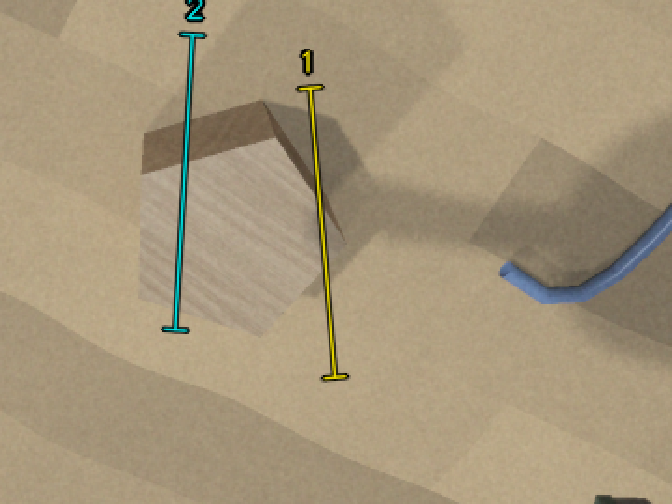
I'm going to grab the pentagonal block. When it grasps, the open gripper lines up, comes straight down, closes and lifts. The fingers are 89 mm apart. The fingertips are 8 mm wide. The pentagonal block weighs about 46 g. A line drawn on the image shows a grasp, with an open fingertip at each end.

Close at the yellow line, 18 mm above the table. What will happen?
It slips out as the fingers close.
